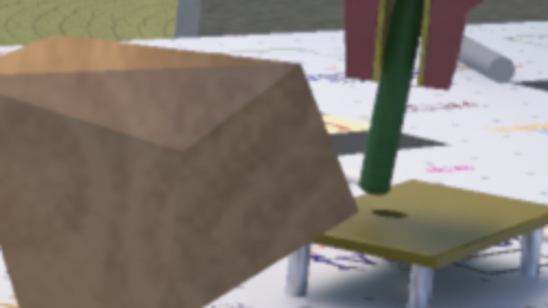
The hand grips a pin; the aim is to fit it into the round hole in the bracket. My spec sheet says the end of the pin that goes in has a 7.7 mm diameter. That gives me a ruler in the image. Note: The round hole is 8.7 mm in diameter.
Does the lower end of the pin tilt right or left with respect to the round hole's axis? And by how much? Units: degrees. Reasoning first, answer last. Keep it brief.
Lower end at (373, 190)
30 mm back along its center line: (397, 70)
If it were straight, that would be at (386, 65)
The difference has a component of 11.1 px right
At about 4.29 px/mm, that's 11.1 / 4.29 = 2.6 mm
Its top leans asin(2.6 / 30) = 5° that way, so its lower end points left
Final answer: 5 degrees left
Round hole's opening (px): (389, 213)
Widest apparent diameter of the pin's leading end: 26 px
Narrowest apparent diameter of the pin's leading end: 8 px
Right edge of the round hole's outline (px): (407, 215)
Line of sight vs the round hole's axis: 79 degrees
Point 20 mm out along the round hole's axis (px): (398, 130)
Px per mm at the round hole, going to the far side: 0.8
